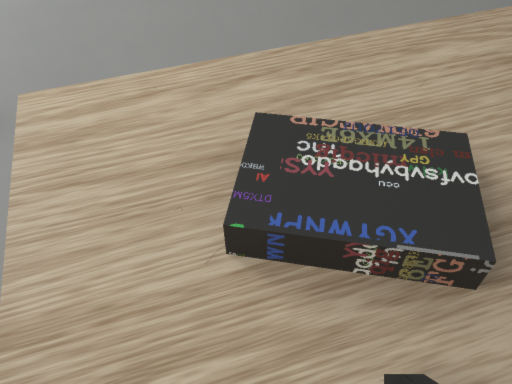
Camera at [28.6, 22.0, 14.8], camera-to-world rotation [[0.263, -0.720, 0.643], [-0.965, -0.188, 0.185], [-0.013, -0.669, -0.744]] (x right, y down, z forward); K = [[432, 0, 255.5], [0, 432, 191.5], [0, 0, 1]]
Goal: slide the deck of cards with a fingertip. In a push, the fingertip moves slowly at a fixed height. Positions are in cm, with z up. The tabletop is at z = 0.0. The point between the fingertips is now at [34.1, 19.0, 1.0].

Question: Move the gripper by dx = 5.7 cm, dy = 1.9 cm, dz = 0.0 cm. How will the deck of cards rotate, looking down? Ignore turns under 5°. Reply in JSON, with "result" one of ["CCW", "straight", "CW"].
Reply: {"result": "straight"}

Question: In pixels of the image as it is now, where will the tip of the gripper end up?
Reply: [359, 225]

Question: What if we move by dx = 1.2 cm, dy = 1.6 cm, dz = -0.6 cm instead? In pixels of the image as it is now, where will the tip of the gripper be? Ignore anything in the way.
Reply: [352, 339]
